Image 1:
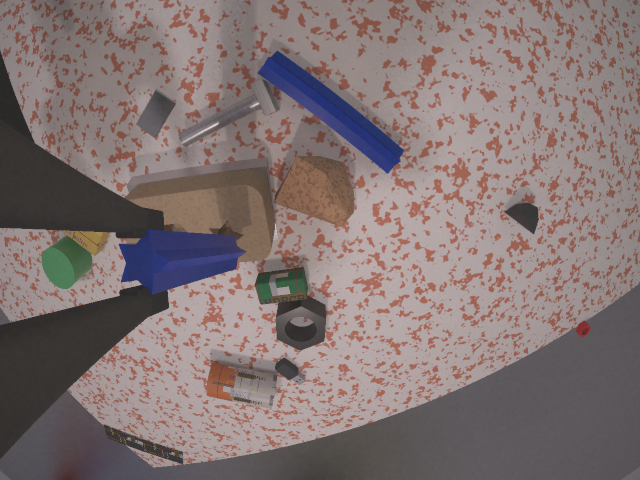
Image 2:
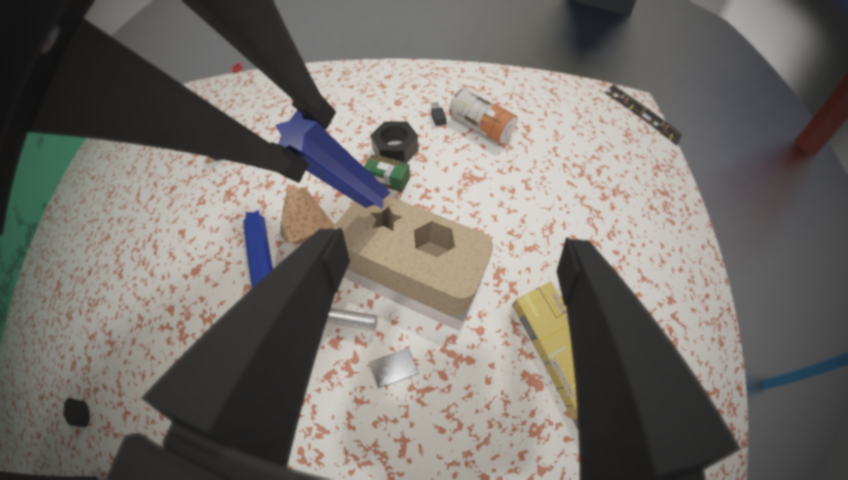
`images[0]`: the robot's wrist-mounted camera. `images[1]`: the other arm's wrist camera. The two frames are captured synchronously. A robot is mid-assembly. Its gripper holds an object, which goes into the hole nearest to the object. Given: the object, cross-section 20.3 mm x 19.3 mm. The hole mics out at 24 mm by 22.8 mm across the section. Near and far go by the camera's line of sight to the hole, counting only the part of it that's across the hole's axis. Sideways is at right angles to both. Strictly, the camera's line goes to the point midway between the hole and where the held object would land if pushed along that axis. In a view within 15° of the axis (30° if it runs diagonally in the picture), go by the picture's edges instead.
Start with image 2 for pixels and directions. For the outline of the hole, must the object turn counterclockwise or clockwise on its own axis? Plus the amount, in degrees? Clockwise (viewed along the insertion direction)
2 degrees counterclockwise
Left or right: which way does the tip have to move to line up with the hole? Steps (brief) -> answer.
Tip at (376, 196), hole at (385, 218)
Gap along the axis ≈ 18.9 mm
Pushed straight in, it lands at (377, 214)
Its miss has a component of 8.3 px left
Scale that way ≈ 1.4 px/mm
Offset = 8.3 / 1.4 = 5.9 mm
So: right
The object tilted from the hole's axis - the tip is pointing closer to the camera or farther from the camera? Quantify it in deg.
29 degrees farther
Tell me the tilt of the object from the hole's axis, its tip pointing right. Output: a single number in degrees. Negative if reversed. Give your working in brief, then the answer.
Tip at (376, 196)
50 mm back along its center line: (347, 173)
If it were straight, that would be at (373, 135)
The difference has a component of 26.1 px left
At about 1.81 px/mm, that's 26.1 / 1.81 = 14.4 mm
Its tail end leans asin(14.4 / 50) = 17° that way, so its tip points right
So: +17
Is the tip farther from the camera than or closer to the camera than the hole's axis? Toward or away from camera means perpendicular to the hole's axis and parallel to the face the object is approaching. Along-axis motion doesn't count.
farther
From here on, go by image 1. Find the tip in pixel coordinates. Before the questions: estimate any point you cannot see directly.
(230, 252)
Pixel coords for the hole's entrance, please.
(225, 236)
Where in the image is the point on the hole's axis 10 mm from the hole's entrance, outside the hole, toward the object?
(222, 245)
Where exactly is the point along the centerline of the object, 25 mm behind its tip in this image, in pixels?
(217, 253)
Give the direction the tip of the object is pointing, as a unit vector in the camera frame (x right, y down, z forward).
[0.02, 0.01, 1.00]
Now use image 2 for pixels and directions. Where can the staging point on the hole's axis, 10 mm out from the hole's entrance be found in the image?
(385, 209)
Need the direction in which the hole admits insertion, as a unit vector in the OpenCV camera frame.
[-0.07, 0.60, 0.80]
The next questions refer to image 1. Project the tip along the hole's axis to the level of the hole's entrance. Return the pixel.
(235, 236)
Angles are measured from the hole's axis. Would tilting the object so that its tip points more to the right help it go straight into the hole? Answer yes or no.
no
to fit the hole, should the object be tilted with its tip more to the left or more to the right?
left
